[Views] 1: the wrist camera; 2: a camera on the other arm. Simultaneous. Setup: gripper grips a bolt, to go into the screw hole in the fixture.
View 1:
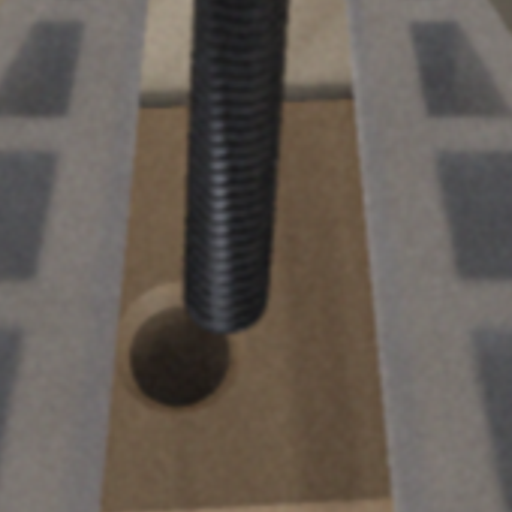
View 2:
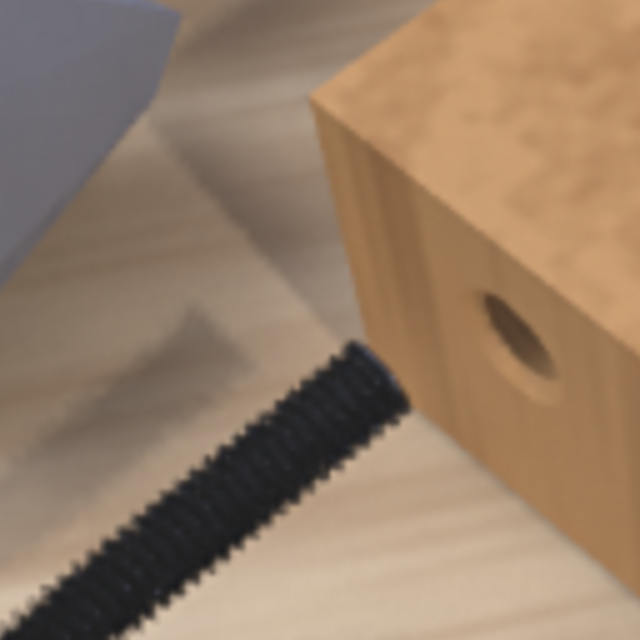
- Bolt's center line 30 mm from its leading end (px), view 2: (82, 616)
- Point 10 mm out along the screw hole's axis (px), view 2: (421, 419)
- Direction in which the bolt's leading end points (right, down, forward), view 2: [0.72, -0.60, 0.35]
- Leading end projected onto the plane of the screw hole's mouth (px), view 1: (226, 366)
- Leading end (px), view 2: (382, 376)
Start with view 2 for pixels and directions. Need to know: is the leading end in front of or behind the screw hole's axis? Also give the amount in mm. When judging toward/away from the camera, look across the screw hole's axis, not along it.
Behind, 0.5 mm
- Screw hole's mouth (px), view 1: (179, 345)
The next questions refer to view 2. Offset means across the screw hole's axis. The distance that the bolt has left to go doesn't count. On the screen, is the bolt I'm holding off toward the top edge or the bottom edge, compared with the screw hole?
top
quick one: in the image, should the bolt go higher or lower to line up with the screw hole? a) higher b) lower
b
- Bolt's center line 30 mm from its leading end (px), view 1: (239, 34)
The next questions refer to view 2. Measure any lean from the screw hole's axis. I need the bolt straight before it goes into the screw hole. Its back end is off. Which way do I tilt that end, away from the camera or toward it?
Toward the camera.
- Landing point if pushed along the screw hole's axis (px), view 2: (474, 302)
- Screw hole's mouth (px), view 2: (511, 346)
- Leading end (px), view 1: (225, 296)
